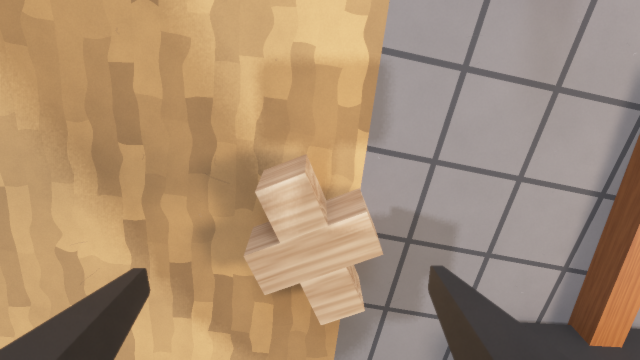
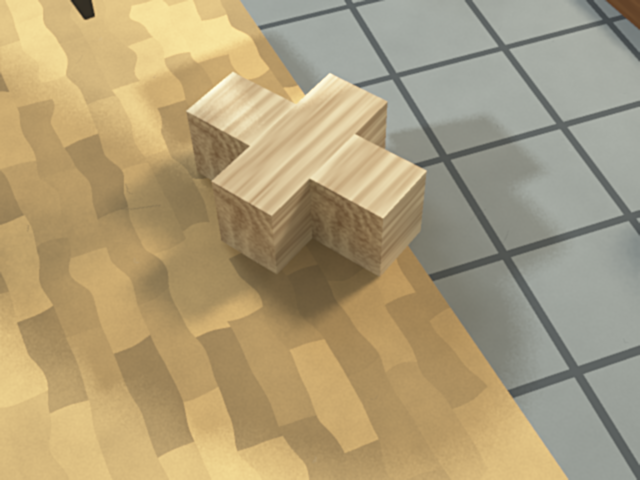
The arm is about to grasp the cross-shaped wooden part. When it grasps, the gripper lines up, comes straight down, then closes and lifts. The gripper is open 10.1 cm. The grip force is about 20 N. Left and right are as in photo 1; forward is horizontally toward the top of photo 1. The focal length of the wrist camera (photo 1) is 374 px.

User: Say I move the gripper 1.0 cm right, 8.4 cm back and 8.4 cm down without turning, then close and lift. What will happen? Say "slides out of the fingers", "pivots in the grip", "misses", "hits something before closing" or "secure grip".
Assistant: slides out of the fingers

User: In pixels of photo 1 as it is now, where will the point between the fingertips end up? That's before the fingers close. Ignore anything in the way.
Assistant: [316, 311]

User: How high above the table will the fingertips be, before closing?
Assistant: 1.5 cm
